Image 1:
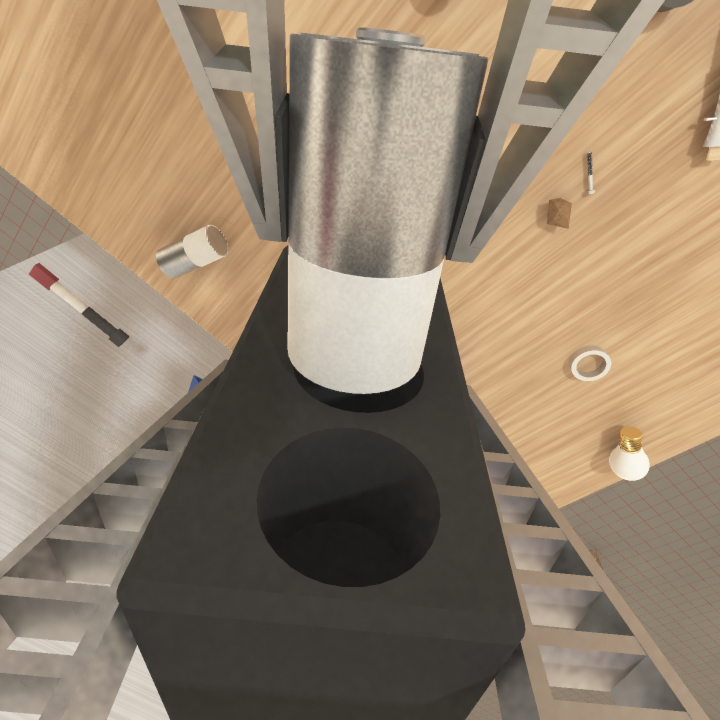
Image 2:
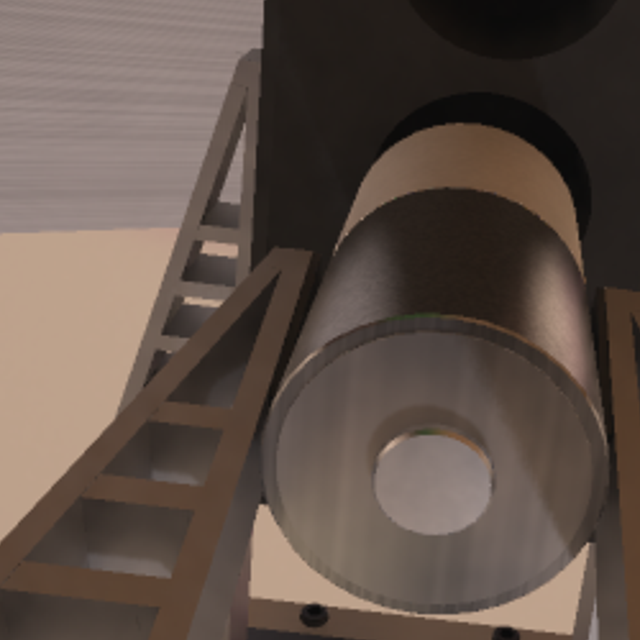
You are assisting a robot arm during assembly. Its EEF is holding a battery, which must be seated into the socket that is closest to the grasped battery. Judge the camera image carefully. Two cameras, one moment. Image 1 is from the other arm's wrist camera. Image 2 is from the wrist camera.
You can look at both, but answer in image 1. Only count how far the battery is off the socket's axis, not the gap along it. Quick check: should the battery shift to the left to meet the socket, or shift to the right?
It should shift to the right.
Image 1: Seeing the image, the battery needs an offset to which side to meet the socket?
The right
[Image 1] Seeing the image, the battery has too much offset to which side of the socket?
The left
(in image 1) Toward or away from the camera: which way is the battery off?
Toward the camera
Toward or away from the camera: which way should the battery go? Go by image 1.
Away from the camera
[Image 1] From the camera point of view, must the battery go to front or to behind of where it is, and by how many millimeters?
To behind, 2 mm
